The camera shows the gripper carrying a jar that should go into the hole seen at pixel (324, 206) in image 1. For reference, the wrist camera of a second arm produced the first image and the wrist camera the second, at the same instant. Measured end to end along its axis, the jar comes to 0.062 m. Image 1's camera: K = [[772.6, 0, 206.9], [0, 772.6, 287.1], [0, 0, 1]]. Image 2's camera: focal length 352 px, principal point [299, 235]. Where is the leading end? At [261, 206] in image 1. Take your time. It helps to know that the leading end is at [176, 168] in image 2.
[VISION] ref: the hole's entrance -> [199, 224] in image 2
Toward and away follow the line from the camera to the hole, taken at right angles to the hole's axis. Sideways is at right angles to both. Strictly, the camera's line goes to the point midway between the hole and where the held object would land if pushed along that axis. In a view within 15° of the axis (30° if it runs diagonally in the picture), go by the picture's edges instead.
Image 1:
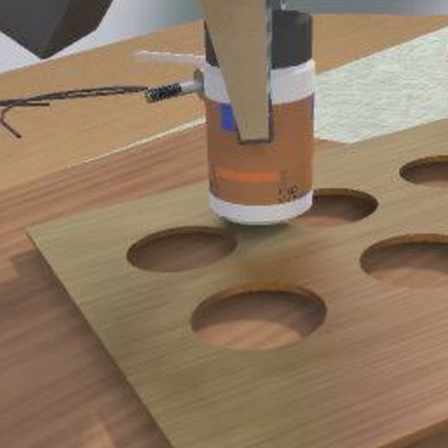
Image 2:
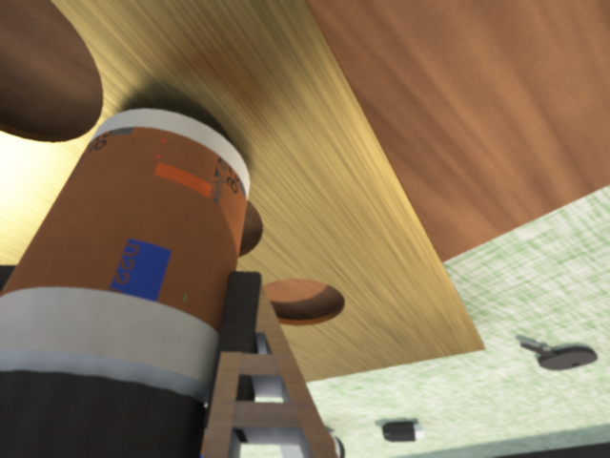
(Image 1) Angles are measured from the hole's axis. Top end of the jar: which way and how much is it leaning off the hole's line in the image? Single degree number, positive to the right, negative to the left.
4°

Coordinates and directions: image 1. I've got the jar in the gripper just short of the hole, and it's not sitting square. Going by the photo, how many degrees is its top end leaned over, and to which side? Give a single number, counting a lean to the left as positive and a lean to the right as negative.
-4°

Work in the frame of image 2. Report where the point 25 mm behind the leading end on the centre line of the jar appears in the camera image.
[145, 259]

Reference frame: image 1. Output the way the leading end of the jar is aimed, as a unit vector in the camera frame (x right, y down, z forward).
[0.05, 0.88, 0.48]

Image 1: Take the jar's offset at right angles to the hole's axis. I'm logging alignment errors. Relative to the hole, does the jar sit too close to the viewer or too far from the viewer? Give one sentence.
It sits too far from the viewer.

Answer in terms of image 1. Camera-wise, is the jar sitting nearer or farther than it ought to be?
farther

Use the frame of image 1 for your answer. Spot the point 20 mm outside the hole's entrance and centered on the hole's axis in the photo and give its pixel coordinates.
[321, 150]

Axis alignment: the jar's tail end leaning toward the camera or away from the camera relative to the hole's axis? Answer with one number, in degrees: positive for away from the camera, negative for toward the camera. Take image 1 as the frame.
-1

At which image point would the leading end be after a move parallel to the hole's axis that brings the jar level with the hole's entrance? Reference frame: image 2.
[177, 164]

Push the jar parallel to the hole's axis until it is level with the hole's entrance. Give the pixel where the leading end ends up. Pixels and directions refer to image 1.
[261, 211]

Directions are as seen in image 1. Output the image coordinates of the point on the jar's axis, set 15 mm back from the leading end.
[260, 165]

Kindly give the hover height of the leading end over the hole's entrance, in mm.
1.7
